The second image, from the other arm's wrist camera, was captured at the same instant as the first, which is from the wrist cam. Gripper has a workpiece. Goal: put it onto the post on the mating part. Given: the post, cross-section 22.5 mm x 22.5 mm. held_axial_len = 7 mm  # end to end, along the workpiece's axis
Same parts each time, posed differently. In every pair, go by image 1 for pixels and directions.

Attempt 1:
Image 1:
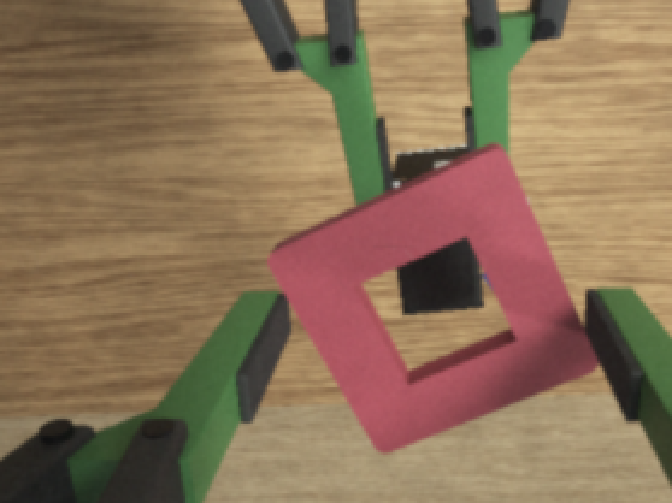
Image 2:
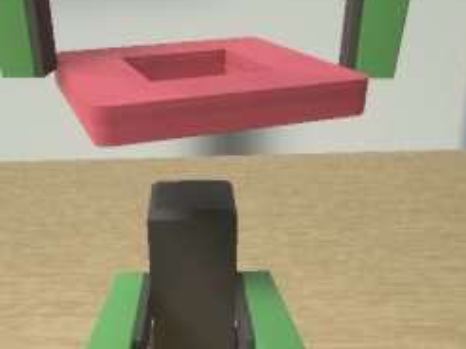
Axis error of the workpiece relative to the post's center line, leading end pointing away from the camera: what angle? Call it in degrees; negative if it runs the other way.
0
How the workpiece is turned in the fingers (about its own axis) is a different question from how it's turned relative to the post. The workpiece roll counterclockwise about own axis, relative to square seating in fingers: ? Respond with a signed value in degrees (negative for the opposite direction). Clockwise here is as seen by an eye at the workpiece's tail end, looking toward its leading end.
+25
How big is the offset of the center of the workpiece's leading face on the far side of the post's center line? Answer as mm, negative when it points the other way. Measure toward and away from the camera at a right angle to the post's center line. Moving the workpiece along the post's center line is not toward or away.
-4.3
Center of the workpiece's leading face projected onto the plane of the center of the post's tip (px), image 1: (435,261)
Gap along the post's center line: 26.3 mm

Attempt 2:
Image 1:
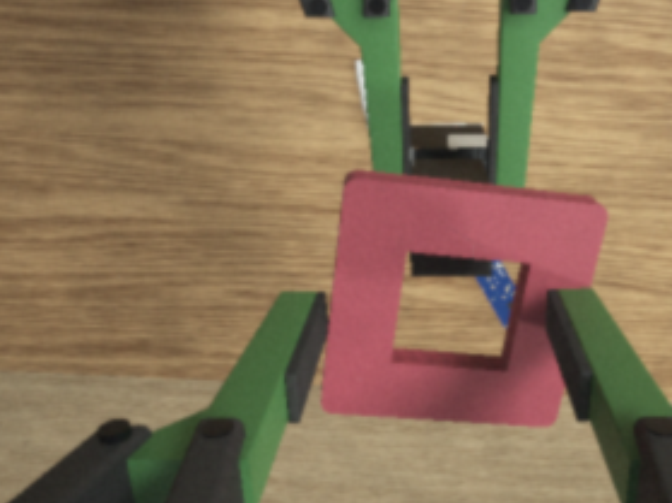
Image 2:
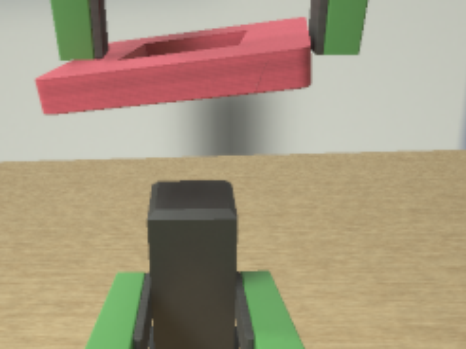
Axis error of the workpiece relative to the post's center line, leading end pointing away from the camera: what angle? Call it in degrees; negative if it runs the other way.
-3
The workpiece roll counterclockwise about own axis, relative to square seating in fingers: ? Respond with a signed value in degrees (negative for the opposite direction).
-9
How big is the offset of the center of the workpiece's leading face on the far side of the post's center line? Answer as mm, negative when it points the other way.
+5.0
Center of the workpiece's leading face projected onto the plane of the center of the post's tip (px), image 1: (451,257)
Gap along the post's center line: 28.9 mm
